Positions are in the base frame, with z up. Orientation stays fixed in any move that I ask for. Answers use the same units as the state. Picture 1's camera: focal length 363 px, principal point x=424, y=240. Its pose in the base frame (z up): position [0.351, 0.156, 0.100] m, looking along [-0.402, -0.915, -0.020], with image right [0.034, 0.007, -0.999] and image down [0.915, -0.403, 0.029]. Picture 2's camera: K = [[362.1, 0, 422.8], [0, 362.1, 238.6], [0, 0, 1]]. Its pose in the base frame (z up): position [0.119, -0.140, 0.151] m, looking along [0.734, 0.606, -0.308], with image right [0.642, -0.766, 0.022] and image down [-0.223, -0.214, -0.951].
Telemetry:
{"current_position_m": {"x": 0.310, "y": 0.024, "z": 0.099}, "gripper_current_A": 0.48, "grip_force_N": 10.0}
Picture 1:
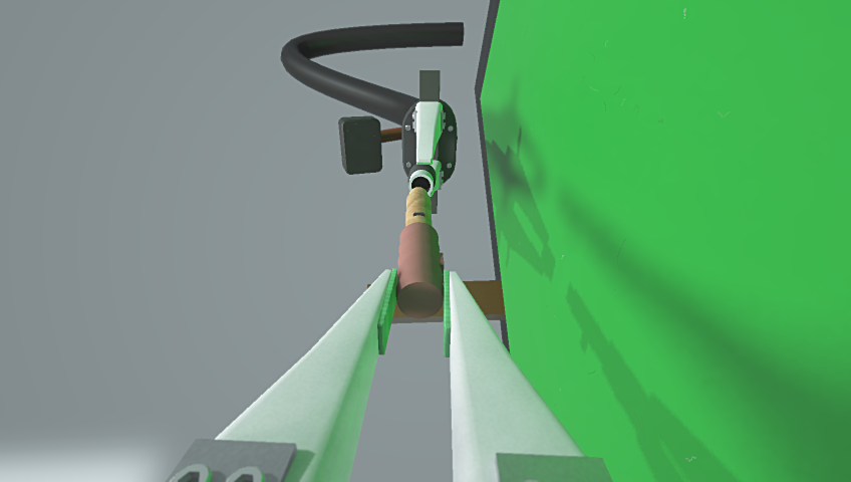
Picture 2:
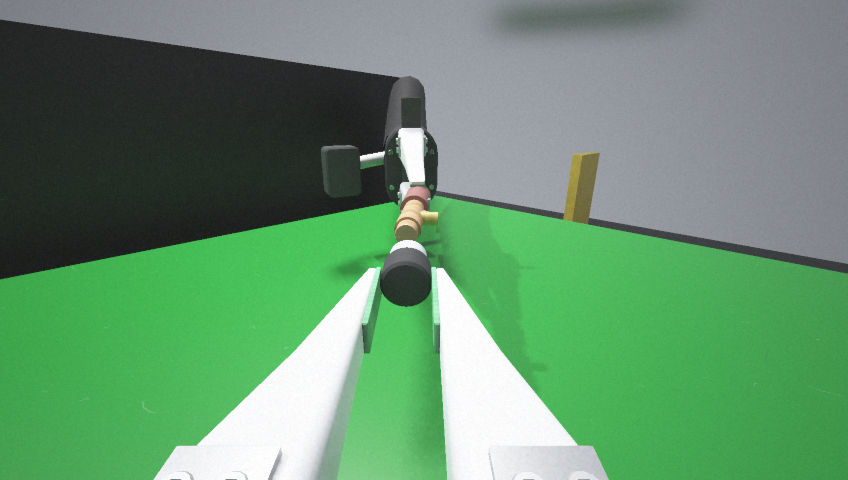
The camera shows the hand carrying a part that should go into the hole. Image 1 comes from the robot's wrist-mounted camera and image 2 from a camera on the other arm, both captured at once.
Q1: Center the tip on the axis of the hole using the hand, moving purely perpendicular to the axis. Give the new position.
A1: {"x": 0.311, "y": 0.022, "z": 0.099}

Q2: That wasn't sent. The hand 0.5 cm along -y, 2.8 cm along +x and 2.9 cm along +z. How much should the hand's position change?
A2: {"x": 0.028, "y": -0.005, "z": 0.029}
